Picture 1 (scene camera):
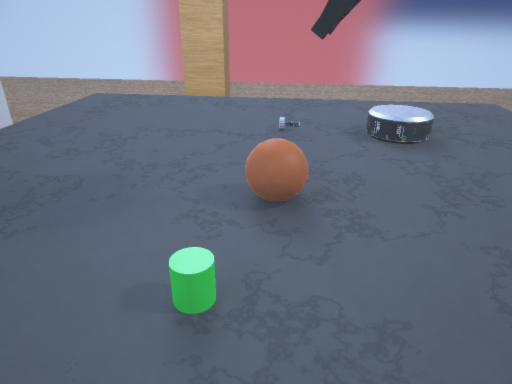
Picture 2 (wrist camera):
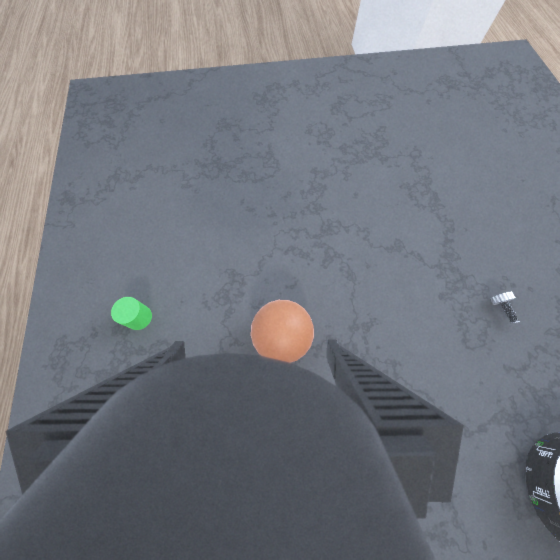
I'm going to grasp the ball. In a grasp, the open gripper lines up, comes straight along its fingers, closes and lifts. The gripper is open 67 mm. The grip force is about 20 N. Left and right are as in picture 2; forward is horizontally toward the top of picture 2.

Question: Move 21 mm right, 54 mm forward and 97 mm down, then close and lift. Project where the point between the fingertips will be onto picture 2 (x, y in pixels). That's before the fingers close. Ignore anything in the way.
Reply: (290, 301)

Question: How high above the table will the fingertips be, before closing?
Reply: 43 mm

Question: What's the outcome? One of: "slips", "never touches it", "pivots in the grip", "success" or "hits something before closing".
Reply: slips

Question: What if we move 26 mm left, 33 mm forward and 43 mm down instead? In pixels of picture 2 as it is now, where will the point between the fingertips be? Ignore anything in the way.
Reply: (223, 306)

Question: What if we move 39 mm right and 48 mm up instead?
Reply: (368, 328)

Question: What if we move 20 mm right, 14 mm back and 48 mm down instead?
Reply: (294, 382)

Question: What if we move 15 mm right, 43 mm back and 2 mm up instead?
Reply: (288, 455)

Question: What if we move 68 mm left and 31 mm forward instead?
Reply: (125, 287)

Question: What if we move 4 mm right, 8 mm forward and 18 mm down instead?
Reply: (266, 339)

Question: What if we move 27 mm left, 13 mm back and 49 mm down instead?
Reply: (217, 382)

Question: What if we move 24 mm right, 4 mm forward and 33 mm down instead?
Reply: (301, 350)
